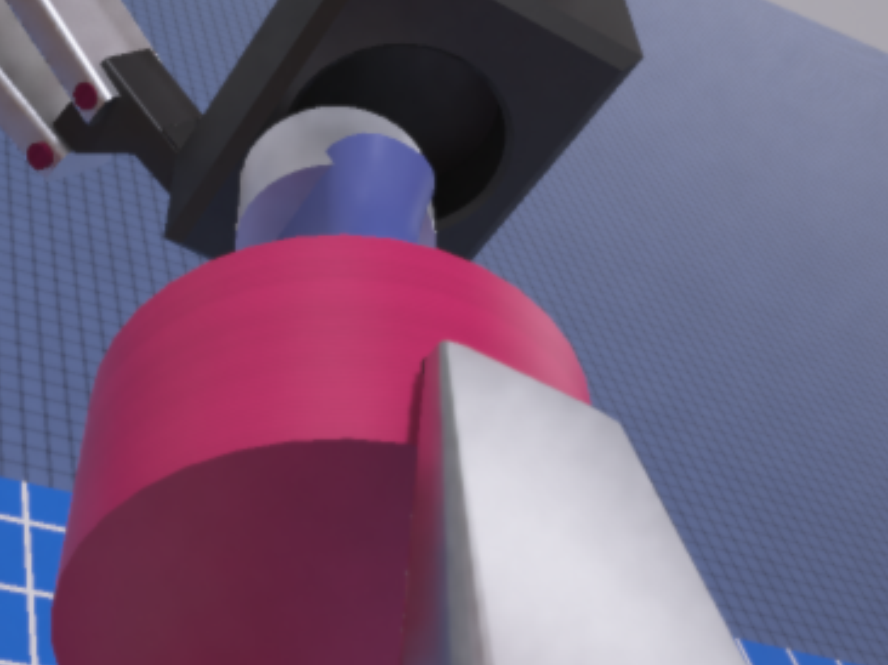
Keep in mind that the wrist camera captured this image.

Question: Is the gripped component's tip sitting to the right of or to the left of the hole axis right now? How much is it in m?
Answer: left, 0.008 m
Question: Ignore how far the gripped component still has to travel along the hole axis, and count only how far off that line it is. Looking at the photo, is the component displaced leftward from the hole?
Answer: Yes
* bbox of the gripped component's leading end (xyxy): [245, 107, 423, 254]
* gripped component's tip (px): (334, 183)
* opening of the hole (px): (396, 145)
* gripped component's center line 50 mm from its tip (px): (337, 445)
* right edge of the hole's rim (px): (506, 141)
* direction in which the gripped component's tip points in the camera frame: [0.05, -0.60, 0.80]
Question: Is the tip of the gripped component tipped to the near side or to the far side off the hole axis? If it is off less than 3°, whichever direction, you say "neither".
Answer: neither
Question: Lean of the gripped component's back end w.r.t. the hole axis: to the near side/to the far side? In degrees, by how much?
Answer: near side, 1°
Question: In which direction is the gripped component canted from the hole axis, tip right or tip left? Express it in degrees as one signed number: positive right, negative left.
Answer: 0
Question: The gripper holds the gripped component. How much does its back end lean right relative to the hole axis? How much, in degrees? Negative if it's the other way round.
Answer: 0
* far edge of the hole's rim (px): (398, 232)
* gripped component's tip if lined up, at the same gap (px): (397, 154)
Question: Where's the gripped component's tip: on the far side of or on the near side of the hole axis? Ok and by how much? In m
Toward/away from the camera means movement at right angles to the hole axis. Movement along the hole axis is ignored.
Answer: far side, 0.004 m
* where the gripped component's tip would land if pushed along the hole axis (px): (334, 174)
